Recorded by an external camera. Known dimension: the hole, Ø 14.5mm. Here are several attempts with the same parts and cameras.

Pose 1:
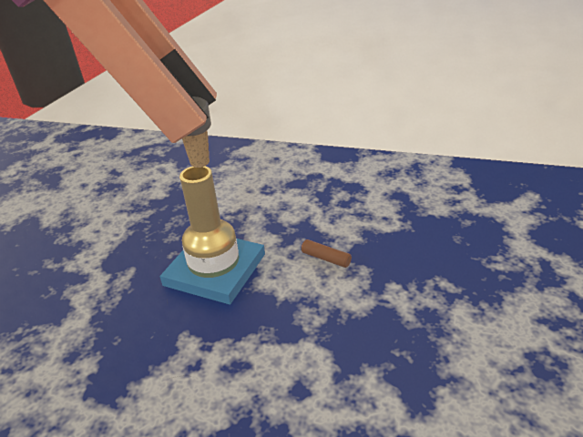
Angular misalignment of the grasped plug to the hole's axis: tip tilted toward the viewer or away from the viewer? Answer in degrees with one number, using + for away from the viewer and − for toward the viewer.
5
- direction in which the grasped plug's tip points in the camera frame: [0.04, 0.75, 0.66]
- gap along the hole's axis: 7.2 mm

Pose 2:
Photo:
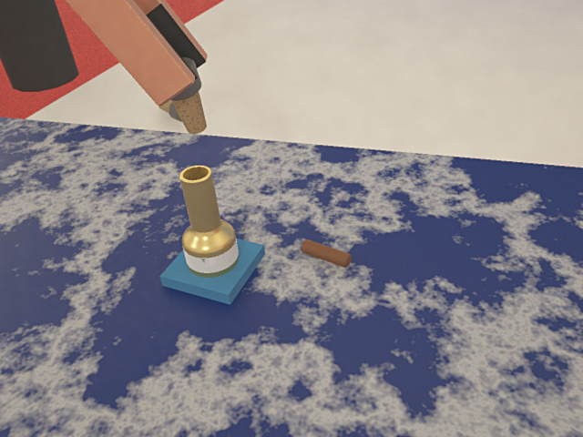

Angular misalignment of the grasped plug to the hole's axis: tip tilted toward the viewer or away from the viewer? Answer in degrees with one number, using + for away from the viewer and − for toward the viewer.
7
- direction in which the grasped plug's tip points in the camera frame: [0.17, 0.69, 0.70]
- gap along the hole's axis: 30.6 mm

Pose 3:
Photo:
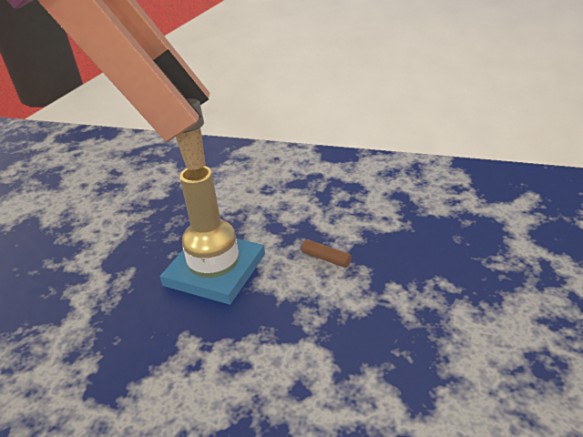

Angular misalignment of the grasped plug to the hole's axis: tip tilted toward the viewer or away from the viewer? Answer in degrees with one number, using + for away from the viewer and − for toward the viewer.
-9
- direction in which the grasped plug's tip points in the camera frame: [0.14, 0.87, 0.47]
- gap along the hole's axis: 5.4 mm
